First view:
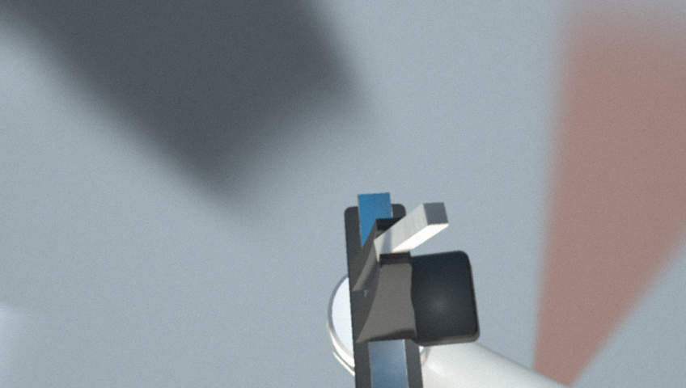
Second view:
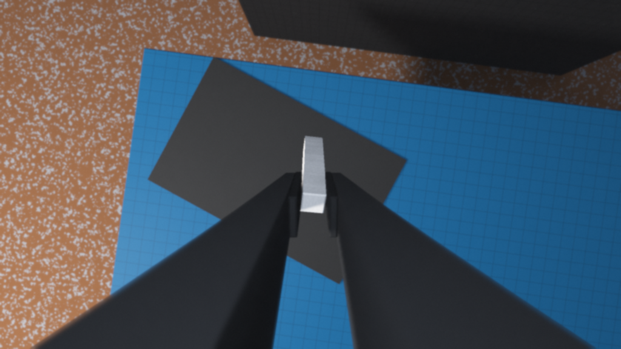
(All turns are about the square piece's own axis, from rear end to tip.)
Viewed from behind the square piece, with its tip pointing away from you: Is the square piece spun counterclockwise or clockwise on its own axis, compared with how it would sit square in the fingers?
Clockwise

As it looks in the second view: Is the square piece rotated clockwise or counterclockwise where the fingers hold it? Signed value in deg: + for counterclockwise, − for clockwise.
-7

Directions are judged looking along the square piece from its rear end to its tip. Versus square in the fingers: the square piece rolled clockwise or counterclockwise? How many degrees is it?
Clockwise, 7 degrees

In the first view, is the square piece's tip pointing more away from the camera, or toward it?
Toward
